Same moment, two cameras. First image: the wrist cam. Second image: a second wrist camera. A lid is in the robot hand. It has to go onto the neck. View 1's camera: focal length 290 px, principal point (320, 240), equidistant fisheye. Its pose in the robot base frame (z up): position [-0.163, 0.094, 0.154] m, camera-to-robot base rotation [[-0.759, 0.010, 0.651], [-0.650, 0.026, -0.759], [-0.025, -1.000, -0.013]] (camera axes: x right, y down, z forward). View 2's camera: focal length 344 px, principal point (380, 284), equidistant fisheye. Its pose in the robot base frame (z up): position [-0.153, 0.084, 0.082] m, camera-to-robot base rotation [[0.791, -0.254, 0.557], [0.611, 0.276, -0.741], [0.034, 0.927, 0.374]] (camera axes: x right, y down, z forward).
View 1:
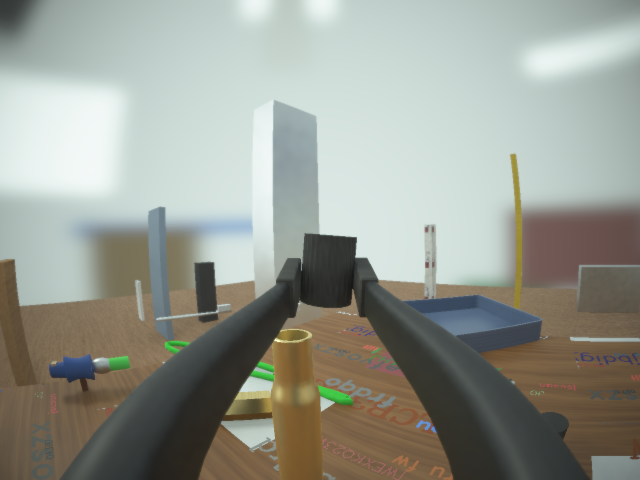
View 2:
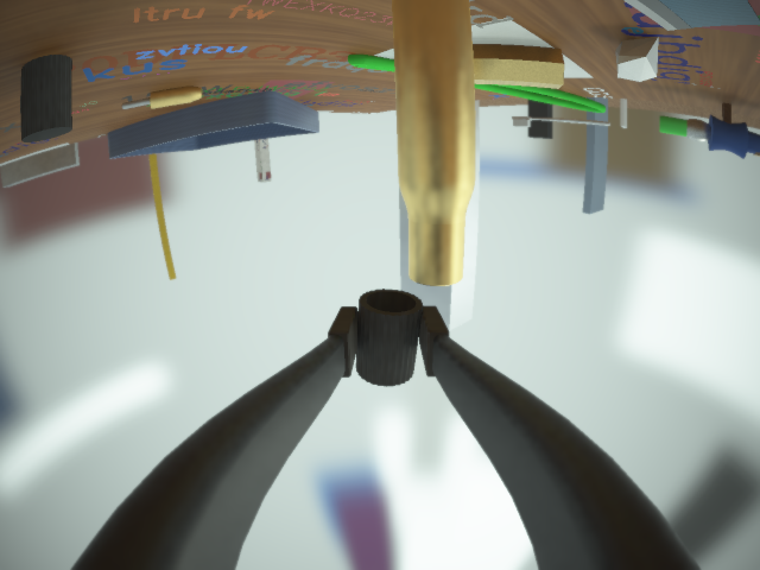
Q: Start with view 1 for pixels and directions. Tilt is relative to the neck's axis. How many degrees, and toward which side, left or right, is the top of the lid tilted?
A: 6 degrees, right
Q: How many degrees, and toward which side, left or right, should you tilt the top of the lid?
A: 6 degrees, left
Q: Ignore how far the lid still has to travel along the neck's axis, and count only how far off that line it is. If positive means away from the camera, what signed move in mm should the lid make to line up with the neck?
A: -7.4 mm
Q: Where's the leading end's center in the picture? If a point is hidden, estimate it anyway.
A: (325, 301)
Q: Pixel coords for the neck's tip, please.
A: (291, 335)
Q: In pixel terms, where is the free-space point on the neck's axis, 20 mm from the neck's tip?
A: (289, 283)
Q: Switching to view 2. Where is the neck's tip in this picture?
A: (435, 276)
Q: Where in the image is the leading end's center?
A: (391, 301)
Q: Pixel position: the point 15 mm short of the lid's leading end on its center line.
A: (387, 341)
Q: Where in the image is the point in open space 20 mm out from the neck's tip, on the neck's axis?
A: (433, 336)
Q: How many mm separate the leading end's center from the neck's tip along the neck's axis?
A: 11.3 mm
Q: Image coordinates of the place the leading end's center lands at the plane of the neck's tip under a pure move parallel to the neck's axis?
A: (390, 267)
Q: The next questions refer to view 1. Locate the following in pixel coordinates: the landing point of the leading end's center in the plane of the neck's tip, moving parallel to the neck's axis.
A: (326, 328)
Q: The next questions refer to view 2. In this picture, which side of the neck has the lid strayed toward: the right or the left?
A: It has strayed toward the left.
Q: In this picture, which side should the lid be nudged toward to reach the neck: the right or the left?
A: It should be nudged toward the right.
